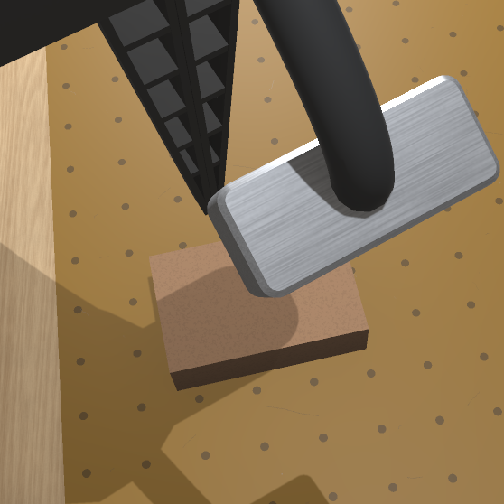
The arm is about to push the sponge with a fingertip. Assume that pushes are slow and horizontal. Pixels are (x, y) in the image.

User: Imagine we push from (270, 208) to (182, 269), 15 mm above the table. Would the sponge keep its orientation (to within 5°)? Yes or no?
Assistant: No
